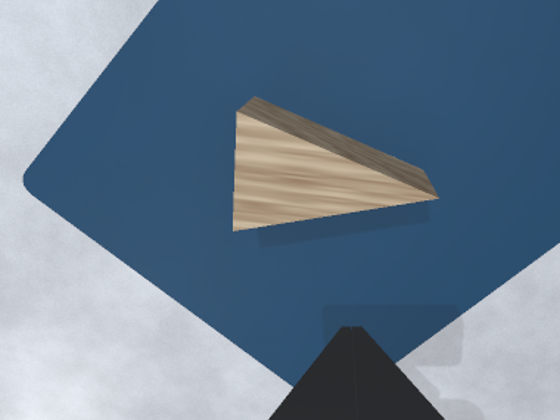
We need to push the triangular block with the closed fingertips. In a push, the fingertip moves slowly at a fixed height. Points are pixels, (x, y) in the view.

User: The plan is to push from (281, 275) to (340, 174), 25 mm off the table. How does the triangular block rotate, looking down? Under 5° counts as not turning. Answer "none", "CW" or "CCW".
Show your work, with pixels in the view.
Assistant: In the view, it goes mostly up.
The center of mass is at (307, 168). Projected to the push's height, it's at (305, 173).
The push's line passes right of the center of mass.
Pushing up, right of the center of mass, turns it counterclockwise.
Answer: CCW
